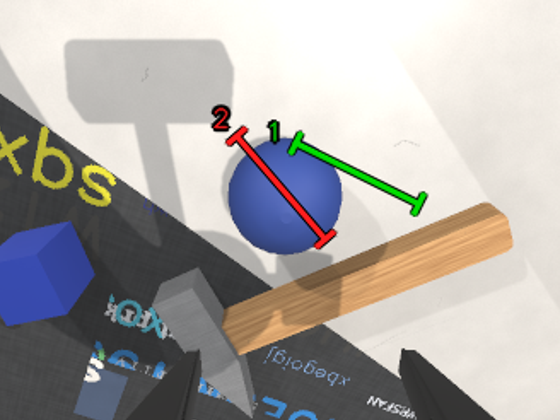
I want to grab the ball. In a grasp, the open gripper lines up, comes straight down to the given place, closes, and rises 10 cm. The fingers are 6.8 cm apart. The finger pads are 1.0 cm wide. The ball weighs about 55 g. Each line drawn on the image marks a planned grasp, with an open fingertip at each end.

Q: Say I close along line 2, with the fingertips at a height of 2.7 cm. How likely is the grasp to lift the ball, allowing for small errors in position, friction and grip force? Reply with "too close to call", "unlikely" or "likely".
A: likely
